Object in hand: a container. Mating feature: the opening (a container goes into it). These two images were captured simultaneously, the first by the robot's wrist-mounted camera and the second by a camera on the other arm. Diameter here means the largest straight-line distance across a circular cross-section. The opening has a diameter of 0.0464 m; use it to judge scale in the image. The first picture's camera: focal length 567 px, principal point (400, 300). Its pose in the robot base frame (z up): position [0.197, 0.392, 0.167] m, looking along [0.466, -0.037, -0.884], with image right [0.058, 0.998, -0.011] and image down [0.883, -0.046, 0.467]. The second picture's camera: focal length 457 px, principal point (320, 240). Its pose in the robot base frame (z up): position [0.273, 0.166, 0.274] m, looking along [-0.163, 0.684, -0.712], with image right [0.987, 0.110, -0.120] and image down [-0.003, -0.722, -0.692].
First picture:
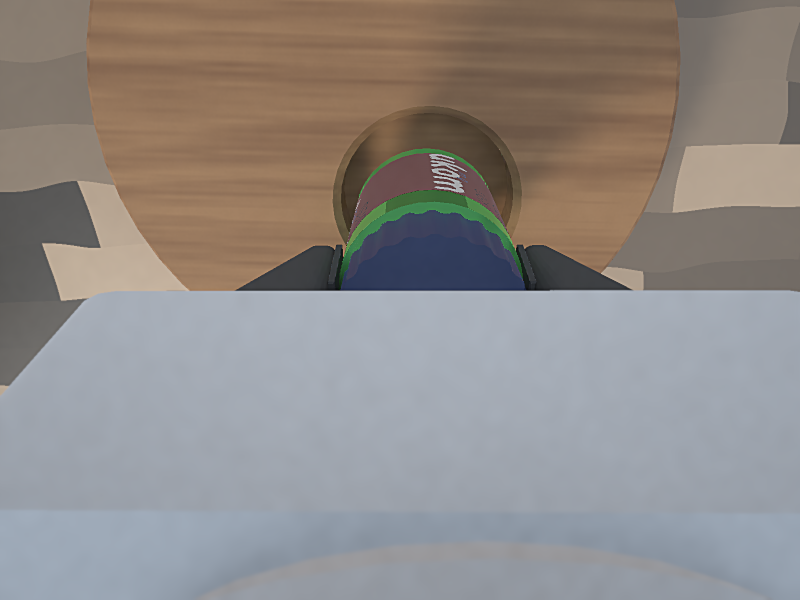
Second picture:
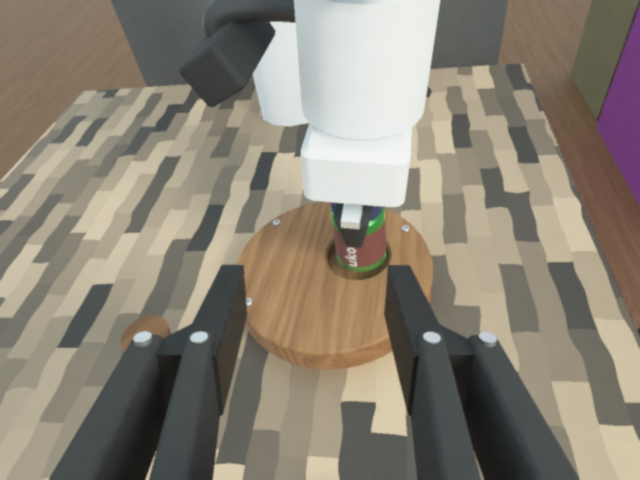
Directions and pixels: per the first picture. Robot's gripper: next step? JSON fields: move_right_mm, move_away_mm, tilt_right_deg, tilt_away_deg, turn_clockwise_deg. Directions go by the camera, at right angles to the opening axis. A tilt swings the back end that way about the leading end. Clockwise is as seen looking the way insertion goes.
{"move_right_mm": 0.9, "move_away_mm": -2.9, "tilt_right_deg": 0, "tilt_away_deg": 0, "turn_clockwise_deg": 0}

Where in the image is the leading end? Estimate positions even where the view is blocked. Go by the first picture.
(424, 215)

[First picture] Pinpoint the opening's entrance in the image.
(426, 204)

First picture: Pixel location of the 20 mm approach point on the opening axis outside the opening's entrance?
(429, 231)

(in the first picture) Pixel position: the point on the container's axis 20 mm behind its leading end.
(426, 242)

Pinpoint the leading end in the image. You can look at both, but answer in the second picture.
(361, 254)

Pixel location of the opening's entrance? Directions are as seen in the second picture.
(357, 253)

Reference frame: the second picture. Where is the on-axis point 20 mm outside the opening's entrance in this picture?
(355, 235)

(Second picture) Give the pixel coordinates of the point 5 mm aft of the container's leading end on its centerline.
(361, 249)

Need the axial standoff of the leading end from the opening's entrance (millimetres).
0

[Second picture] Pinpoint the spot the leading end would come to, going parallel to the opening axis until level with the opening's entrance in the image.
(361, 254)

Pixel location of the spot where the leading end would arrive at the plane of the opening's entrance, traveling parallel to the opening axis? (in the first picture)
(424, 214)

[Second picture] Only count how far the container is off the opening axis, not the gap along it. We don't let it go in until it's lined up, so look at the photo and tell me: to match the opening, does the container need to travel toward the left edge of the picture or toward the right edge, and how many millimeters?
Toward the left edge, 3 mm

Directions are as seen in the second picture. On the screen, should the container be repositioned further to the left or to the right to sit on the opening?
It should be repositioned further to the left.
